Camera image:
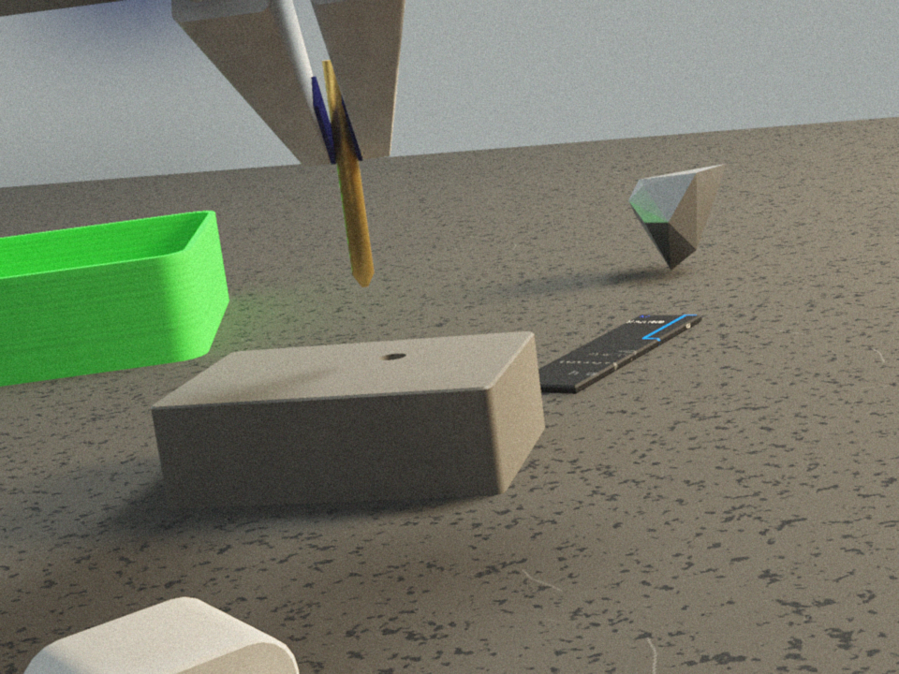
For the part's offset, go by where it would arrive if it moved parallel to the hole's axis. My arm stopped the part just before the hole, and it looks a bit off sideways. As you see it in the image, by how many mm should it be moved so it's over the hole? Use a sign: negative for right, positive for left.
-4.5 mm
